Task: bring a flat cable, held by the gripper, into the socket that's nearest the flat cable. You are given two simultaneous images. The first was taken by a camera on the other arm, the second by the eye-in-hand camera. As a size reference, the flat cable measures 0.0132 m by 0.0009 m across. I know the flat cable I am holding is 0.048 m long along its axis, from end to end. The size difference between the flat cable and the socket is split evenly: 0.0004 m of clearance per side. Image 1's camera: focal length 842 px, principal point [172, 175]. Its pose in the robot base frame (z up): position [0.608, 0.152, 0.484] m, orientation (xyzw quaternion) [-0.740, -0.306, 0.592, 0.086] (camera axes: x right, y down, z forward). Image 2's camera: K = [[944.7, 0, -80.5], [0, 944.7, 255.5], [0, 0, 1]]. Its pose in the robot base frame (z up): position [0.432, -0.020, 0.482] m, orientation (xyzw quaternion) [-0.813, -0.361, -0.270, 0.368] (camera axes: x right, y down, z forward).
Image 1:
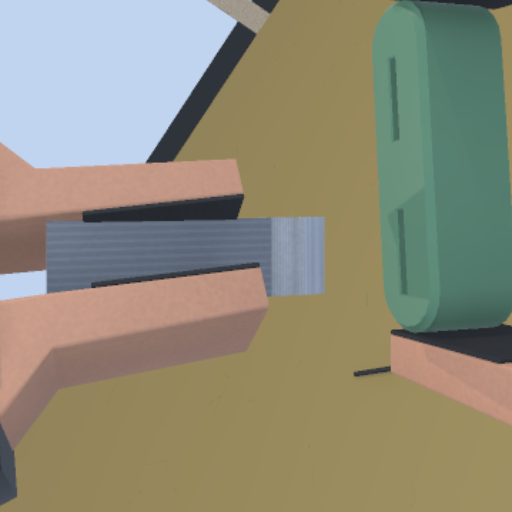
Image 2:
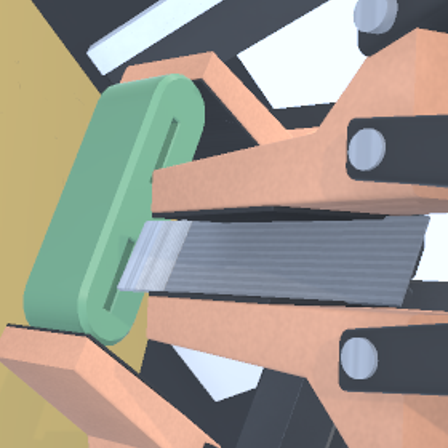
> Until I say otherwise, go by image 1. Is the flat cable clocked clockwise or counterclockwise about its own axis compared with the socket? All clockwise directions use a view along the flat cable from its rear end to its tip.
clockwise
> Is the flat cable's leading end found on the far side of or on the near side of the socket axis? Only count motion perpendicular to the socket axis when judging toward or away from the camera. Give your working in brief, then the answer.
Image 1: tip at [323, 255], socket at [401, 252]
Image 2: tip at [133, 255], socket at [120, 274]
Let g be the gap along the axis, d the offset away from image 1's camera, and s the offset downward in image 1
s ≈ 0.0 mm
In image 1 it looks 13.0 mm out along the axis: 0.83 g + 0.56 d = 13.0
In image 2 it looks 2.0 mm out along the axis: 0.72 g - 0.64 d - 0.28 s = 2.0
Solving: g = 10.1 mm, d = 8.2 mm
So: far side
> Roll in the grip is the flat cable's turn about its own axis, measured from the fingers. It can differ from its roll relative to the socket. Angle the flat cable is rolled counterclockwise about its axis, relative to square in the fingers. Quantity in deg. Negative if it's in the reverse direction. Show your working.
Across its tip, its midline runs from [322, 216] to [323, 293]
Square in the fingers, that would run from [314, 220] to [332, 290]
So it's rolled about 29° clockwise
So: -29
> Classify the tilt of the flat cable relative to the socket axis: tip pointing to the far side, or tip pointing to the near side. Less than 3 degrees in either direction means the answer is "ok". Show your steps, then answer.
Tip at [323, 255]
30 mm back along its center line: [157, 260]
If it were straight, that would be at [157, 260]
The difference has a component of 0.0 px to the far side
At about 1.92 px/mm, that's 0.0 / 1.92 = 0.0 mm
Its rear end leans asin(0.0 / 30) = 0° that way
So: ok
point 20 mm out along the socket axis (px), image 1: [293, 256]
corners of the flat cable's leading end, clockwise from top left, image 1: [321, 216], [324, 216], [324, 293], [322, 293]
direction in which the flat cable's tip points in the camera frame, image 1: [0.94, 0.00, 0.33]
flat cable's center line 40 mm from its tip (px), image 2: [355, 259]
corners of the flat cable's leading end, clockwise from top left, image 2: [145, 221], [148, 224], [120, 290], [116, 288]
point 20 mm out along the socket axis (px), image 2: [209, 278]
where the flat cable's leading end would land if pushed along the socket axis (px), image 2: [90, 254]
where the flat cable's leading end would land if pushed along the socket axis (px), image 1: [373, 253]
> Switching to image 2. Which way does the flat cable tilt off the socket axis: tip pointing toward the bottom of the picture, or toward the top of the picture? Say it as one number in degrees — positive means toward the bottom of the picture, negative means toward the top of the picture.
0
